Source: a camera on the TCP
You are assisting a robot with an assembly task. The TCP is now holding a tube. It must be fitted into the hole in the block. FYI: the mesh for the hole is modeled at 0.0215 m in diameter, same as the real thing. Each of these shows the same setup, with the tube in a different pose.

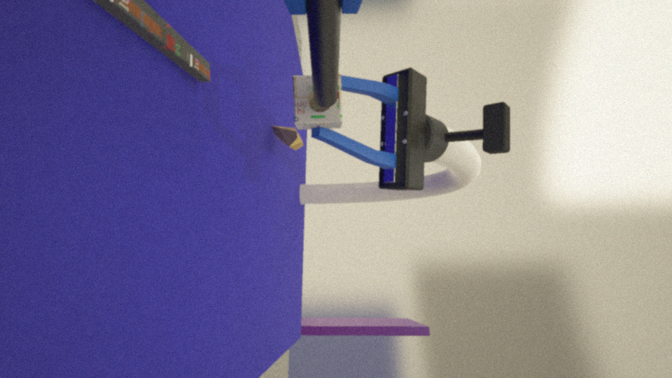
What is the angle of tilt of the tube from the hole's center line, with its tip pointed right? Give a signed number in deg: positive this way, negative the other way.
0
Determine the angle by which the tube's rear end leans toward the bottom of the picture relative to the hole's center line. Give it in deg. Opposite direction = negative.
-20

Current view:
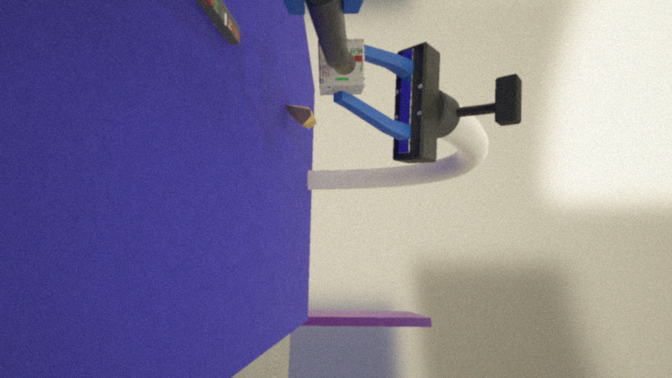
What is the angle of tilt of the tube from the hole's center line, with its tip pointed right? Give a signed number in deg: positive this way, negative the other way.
5
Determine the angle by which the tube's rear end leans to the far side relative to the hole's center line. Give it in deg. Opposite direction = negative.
-4

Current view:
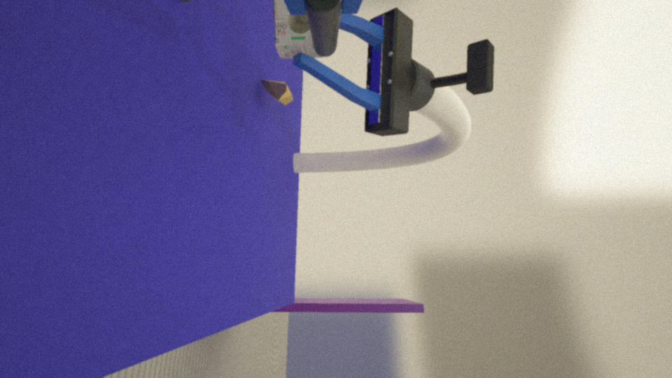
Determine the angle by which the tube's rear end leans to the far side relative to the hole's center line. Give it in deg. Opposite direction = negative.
-8

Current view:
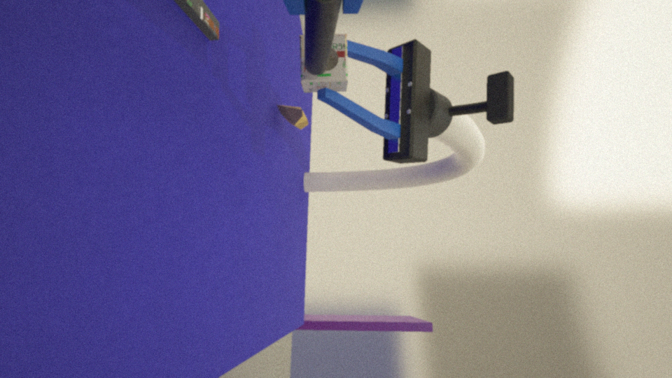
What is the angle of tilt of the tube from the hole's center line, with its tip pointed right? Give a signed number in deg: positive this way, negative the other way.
-5

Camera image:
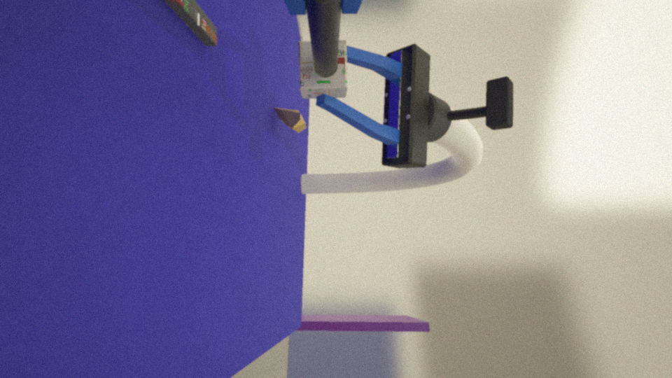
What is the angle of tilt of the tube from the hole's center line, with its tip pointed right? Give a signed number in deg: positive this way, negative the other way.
0
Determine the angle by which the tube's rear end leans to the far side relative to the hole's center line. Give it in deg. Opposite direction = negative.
0

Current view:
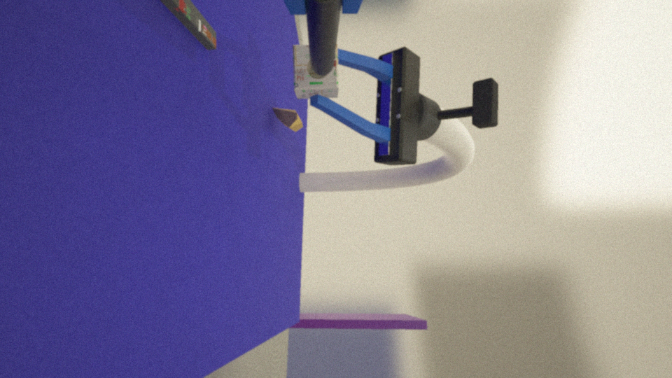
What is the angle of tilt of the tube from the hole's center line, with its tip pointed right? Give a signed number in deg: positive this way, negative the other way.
-2
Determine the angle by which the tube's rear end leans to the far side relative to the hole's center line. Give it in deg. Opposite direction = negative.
0
